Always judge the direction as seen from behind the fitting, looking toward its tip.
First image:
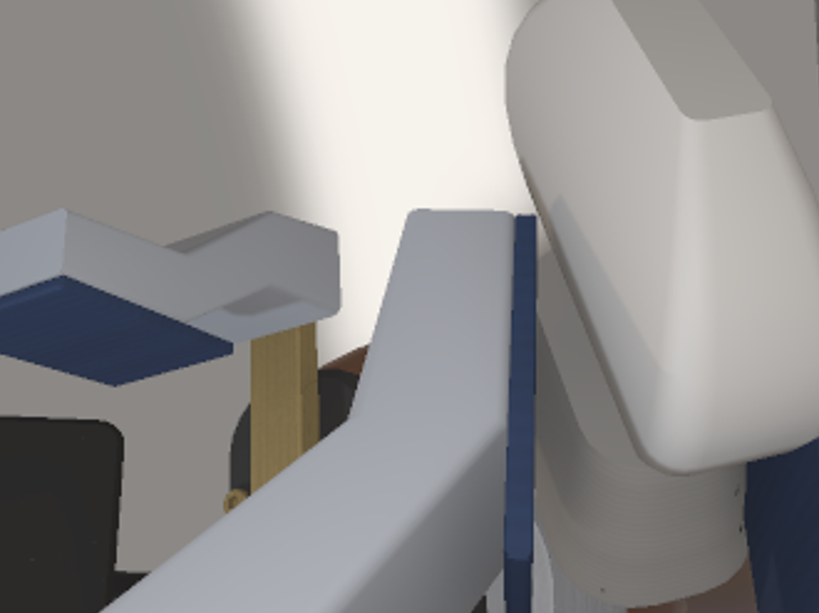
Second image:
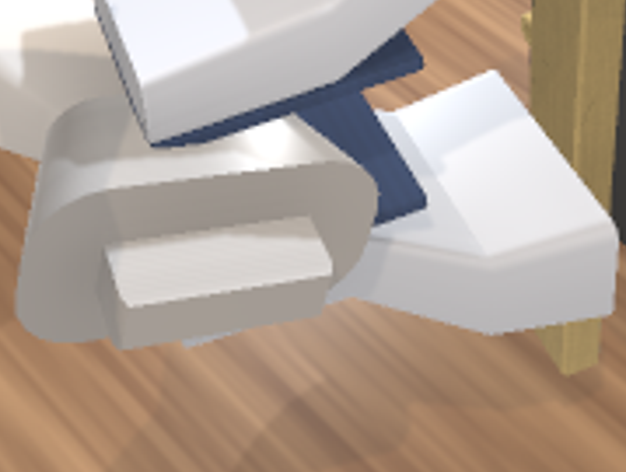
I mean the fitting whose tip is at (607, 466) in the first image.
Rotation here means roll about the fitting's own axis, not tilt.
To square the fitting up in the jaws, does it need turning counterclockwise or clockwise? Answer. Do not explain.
clockwise

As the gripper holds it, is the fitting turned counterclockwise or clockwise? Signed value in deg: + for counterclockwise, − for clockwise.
16

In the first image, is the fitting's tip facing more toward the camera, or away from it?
away
